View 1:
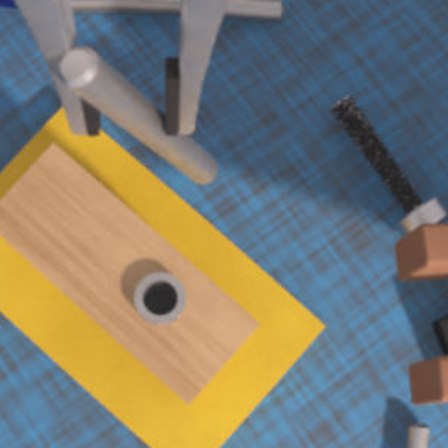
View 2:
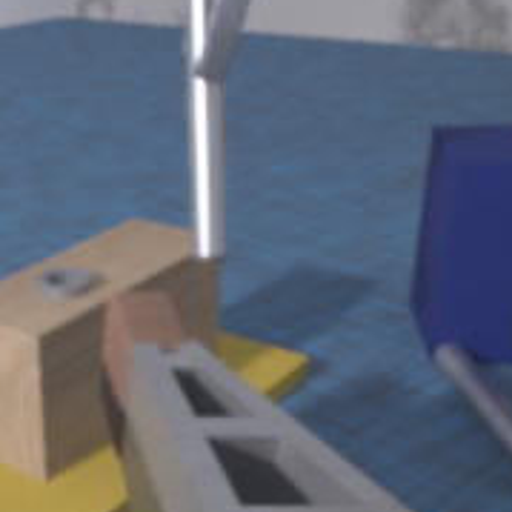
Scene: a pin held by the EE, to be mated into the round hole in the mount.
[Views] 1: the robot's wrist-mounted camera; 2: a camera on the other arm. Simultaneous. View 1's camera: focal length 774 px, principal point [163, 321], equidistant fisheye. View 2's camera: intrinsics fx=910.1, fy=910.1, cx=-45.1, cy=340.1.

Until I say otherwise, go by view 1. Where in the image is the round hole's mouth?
[160, 297]

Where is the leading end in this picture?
[204, 170]

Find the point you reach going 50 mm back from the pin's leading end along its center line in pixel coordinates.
[116, 97]

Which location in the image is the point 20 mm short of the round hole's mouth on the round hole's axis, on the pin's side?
[159, 288]

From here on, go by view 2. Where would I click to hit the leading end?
[210, 260]

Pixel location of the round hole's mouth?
[63, 277]

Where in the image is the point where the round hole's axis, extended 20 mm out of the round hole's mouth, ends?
[59, 185]

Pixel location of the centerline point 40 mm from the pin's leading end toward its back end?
[204, 49]

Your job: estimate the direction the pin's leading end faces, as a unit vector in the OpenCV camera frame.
[0.05, 0.99, 0.10]

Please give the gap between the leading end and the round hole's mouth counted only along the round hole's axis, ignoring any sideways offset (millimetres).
6.0 mm

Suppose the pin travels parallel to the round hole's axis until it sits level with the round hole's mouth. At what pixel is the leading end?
[209, 289]

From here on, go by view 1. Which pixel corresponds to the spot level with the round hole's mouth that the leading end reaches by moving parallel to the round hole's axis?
[203, 177]

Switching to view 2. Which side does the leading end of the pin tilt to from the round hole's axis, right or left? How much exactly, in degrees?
Right, 2 degrees

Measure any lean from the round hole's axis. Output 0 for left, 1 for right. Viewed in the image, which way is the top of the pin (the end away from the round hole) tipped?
0

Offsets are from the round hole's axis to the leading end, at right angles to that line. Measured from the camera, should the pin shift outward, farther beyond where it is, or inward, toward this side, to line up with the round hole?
Outward

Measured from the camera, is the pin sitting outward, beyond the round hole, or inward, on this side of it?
Inward

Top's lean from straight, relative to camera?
20° away from the camera.

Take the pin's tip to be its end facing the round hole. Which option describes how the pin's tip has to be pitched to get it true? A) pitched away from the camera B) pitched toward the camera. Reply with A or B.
A

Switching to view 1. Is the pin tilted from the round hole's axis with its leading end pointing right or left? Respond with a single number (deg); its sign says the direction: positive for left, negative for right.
-20

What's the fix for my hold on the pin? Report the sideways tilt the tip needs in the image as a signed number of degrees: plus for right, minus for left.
-20°
